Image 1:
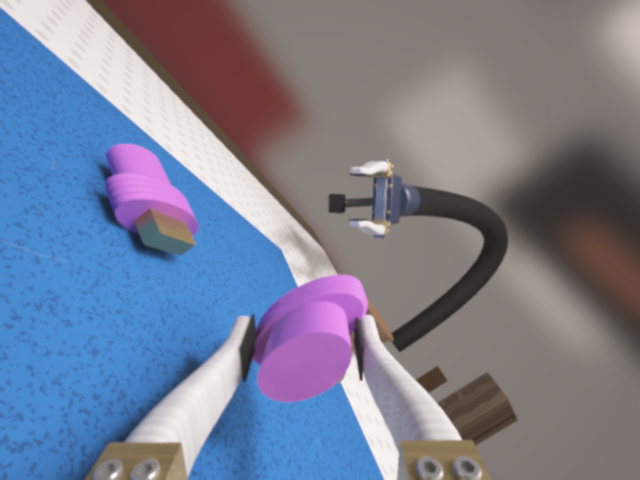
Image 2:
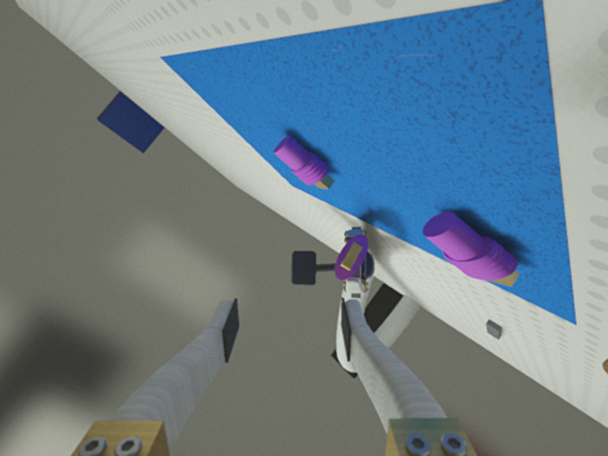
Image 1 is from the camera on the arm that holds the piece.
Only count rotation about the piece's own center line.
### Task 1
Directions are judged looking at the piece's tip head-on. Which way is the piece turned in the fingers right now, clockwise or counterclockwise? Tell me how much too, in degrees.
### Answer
clockwise, 30 degrees
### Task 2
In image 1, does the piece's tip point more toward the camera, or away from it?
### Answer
away
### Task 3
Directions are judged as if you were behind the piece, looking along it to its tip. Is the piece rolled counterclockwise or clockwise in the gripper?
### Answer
counterclockwise
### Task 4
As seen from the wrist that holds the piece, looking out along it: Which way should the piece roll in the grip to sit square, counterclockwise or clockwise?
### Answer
clockwise
